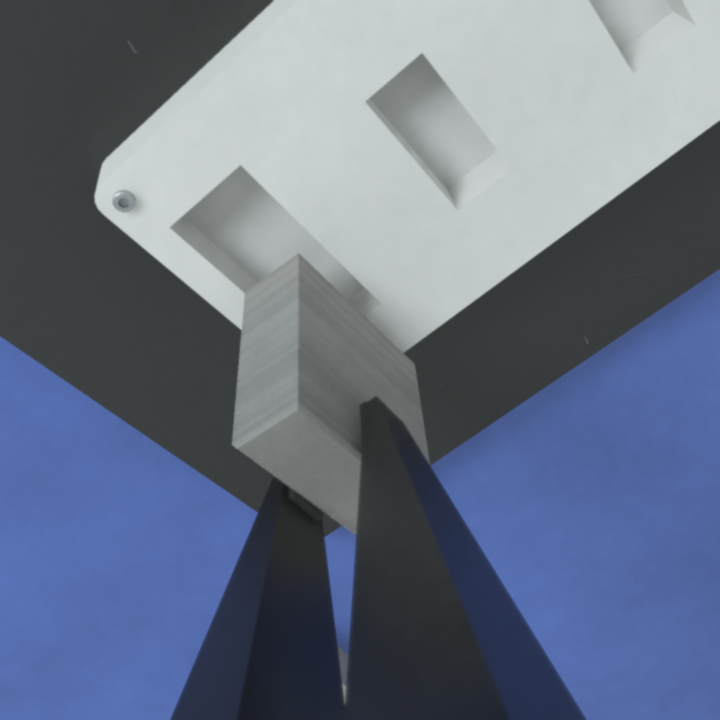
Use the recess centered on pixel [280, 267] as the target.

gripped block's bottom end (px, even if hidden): x=333, y=327
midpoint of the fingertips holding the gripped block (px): x=340, y=439
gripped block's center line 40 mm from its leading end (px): x=338, y=453
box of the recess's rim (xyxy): [169, 164, 381, 354]
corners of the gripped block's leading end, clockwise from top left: x=250, y=290, x=298, y=255, x=409, y=361, x=363, y=390
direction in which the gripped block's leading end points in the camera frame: [-0.05, -0.65, 0.76]
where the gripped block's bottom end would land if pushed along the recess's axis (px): x=332, y=321
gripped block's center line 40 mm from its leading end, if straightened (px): x=357, y=442
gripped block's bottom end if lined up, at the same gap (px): x=281, y=273
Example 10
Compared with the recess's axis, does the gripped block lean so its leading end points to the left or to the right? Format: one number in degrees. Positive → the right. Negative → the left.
6
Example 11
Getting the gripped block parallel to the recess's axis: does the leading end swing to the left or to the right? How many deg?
left, 6°
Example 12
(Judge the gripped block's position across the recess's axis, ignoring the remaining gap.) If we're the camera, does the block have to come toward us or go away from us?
toward us
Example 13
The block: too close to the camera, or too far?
Too far
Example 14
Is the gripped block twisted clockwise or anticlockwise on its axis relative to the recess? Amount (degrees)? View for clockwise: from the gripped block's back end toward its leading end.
0°
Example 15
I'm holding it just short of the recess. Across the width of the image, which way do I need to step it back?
To the left.
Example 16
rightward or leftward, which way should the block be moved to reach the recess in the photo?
leftward
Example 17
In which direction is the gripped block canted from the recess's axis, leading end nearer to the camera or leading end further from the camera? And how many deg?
nearer, 4°
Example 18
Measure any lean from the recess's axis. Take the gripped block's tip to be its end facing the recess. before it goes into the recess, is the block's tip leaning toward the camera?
yes
